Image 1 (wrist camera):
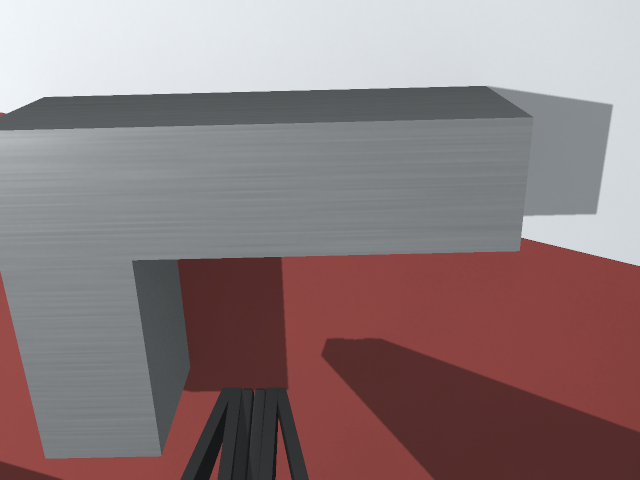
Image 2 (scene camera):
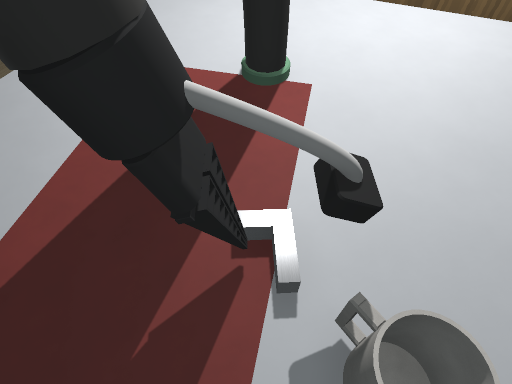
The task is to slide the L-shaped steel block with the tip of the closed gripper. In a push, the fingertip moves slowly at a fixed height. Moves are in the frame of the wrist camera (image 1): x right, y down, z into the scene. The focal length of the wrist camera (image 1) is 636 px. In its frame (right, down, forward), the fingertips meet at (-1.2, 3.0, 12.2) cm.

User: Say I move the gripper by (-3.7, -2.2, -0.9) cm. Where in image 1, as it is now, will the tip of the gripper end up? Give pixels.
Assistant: (41, 286)

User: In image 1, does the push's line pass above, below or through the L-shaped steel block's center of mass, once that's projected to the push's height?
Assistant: Below it

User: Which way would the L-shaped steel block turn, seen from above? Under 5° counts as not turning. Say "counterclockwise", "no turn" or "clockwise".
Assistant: clockwise

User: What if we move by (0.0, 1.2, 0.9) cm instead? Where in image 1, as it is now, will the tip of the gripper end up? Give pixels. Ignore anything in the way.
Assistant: (259, 445)

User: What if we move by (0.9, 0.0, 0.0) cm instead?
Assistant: (302, 395)
